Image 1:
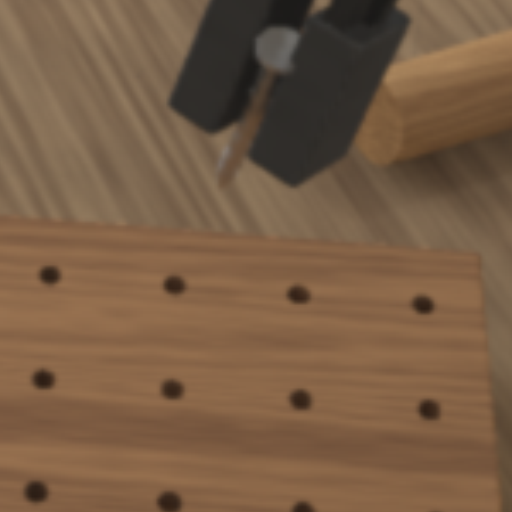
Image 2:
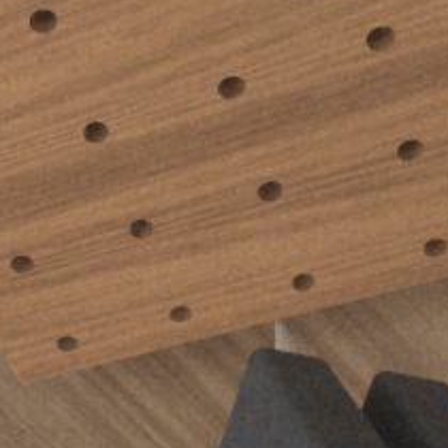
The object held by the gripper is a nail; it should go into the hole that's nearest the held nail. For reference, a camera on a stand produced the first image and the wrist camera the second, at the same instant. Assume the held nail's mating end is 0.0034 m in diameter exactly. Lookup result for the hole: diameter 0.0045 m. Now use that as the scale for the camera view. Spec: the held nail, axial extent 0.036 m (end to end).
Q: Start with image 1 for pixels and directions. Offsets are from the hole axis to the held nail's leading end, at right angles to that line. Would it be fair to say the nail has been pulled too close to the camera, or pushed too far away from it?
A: pushed
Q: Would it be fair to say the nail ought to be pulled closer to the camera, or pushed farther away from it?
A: pulled
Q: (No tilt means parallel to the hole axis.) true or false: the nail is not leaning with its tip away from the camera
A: false
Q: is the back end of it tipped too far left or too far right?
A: right
